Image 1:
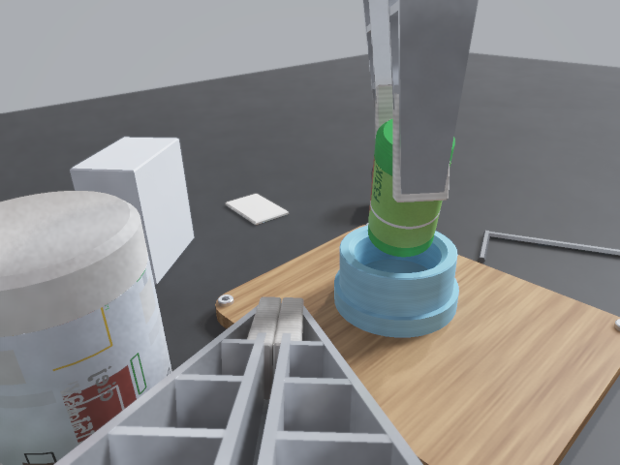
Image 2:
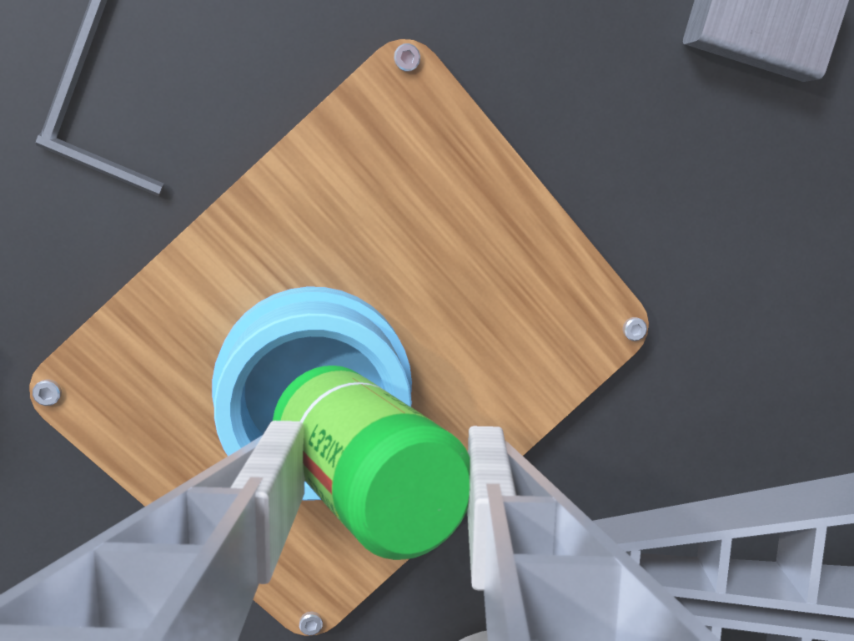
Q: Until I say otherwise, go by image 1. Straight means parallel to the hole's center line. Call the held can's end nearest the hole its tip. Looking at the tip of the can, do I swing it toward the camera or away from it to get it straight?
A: Toward

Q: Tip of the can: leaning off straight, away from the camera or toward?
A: Away

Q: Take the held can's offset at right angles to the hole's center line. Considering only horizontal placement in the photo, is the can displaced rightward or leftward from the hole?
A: It's displaced rightward.

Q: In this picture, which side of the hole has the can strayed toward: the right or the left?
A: It has strayed toward the right.

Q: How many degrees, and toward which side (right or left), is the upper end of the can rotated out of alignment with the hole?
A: 4° to the right

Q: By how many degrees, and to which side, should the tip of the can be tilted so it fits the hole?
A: 4° to the right

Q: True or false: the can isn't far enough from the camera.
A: True

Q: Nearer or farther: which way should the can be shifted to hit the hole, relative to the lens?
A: Farther

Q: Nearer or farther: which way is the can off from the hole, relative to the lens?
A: Nearer
